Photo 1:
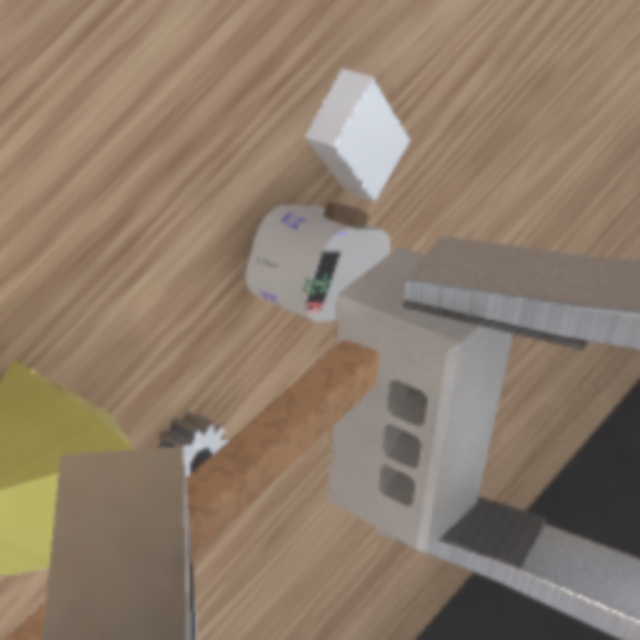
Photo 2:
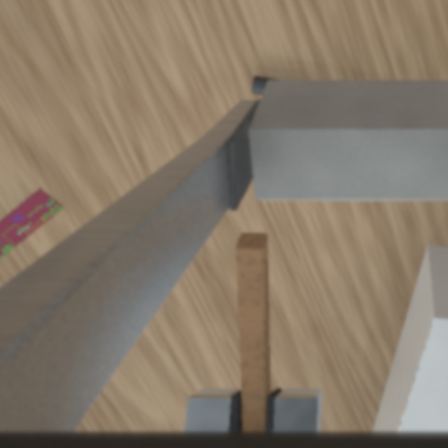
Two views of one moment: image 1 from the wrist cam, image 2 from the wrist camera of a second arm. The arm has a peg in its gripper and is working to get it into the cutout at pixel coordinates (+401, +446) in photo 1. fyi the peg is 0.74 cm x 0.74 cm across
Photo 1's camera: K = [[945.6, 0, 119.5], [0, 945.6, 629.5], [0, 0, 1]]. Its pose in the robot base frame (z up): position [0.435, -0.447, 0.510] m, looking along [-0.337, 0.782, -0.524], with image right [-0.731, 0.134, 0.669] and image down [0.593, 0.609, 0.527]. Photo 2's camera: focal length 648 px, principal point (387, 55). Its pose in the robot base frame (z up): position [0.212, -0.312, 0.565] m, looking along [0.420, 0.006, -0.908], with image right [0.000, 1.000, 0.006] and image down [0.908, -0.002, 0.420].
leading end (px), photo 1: (358, 363)
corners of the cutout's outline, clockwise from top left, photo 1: (385, 421), (422, 438), (417, 471), (381, 454)
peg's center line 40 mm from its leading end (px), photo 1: (208, 500)
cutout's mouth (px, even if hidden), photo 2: (367, 185)
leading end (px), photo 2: (252, 240)
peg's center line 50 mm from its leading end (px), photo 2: (256, 391)
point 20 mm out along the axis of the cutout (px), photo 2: (367, 249)
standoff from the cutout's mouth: 17.0 mm
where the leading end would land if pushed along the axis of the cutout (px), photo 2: (246, 185)
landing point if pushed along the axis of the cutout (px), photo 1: (419, 313)
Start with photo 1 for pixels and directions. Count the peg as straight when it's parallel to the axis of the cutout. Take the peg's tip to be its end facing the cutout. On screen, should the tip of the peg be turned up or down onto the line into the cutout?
down
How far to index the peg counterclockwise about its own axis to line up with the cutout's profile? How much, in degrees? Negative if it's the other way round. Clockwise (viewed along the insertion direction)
0
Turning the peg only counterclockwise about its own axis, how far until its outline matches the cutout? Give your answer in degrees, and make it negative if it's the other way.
0
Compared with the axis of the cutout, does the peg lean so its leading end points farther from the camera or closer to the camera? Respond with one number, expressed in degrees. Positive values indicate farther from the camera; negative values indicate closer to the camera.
+4
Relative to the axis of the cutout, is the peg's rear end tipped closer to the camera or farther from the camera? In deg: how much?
closer, 4°
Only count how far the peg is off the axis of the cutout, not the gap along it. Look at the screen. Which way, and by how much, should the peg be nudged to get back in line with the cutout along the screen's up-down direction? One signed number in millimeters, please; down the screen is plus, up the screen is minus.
+16.3 mm
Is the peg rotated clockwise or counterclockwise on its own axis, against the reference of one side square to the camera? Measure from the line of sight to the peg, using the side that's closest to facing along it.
counterclockwise
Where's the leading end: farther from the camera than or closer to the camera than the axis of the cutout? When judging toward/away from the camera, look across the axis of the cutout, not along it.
closer
